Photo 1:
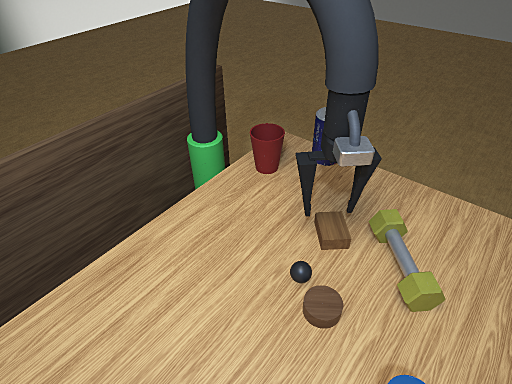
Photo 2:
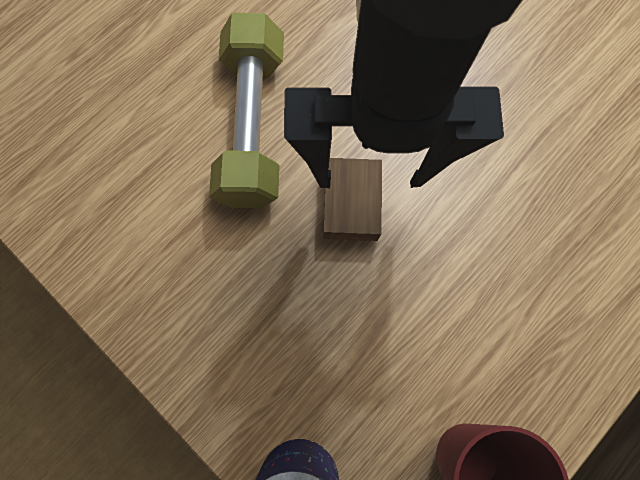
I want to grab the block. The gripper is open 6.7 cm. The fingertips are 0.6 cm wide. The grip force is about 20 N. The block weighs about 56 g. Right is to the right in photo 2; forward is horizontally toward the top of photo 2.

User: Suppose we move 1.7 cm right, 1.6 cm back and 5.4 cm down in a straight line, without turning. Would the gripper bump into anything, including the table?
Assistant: Yes
